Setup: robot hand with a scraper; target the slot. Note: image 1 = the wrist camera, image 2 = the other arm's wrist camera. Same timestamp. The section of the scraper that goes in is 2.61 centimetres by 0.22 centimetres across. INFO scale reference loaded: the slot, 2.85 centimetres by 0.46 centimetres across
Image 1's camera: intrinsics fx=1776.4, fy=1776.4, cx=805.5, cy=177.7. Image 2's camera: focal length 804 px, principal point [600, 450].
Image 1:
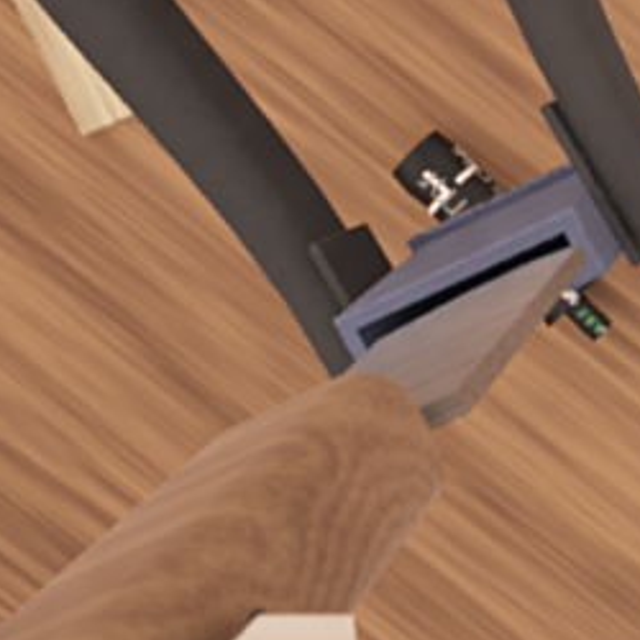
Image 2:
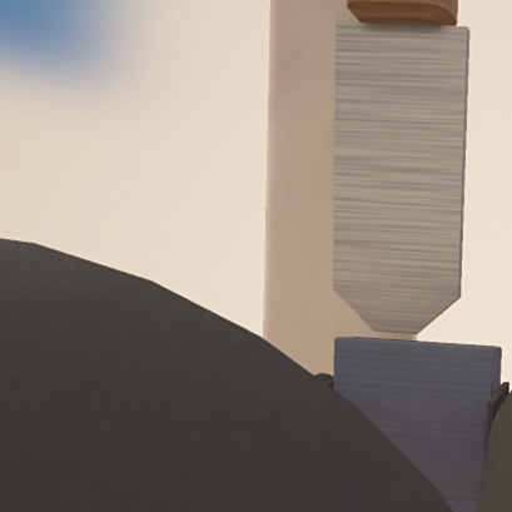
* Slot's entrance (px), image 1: [467, 298]
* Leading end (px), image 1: [499, 282]
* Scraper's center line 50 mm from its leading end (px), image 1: [364, 427]
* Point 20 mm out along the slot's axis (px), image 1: [419, 348]
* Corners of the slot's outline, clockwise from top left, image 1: [355, 329], [564, 231], [582, 266], [373, 363]
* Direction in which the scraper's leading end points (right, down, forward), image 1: [0.07, -0.20, 0.98]
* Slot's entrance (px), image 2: [419, 341]
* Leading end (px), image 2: [396, 332]
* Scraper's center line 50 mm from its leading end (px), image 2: [401, 75]
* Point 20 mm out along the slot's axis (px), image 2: [422, 242]
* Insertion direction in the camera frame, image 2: [-0.06, 0.99, 0.16]
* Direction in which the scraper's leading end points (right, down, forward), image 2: [-0.06, 0.99, 0.16]
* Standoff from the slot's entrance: 1.5 mm
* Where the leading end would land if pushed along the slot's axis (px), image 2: [395, 340]
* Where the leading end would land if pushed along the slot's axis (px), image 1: [503, 279]

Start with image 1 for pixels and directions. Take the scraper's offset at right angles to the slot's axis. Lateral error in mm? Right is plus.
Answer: 4.3 mm

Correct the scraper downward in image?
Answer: Yes

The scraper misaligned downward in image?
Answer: No
